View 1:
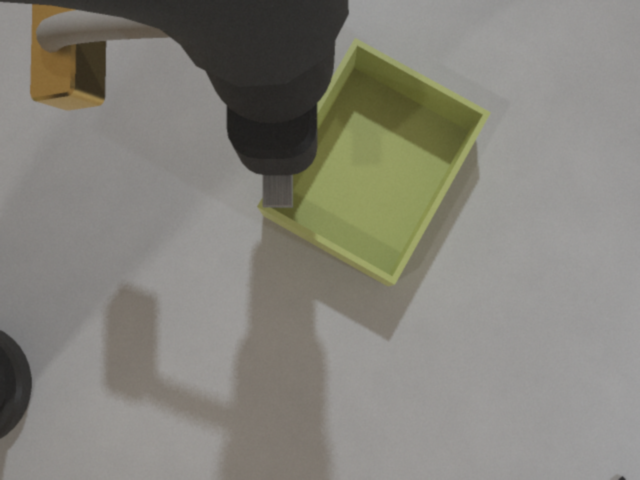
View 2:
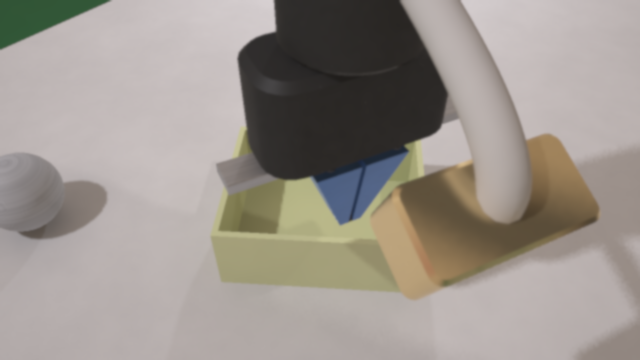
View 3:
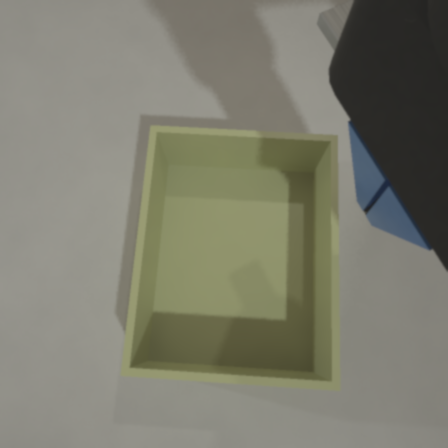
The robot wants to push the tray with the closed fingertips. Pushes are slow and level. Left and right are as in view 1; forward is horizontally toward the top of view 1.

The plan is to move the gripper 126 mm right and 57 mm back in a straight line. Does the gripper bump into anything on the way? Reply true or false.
false
